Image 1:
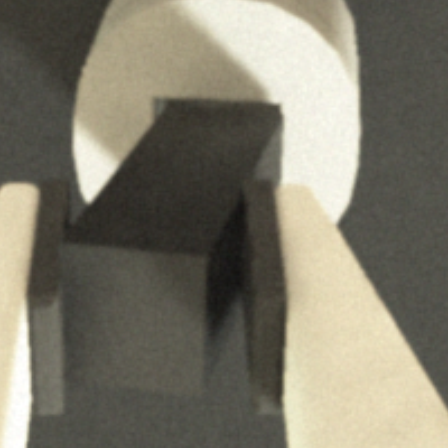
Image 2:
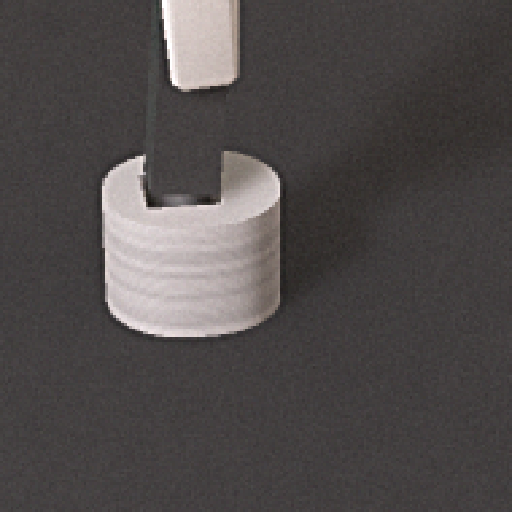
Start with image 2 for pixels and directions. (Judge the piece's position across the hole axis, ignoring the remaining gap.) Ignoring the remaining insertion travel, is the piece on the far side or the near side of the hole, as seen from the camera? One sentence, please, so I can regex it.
It is on the near side.

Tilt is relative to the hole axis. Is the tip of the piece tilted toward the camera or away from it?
toward

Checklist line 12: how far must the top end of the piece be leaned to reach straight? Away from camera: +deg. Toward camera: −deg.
-8°

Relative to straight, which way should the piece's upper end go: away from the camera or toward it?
Its upper end should go toward the camera.

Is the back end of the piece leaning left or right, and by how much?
Right, 4°
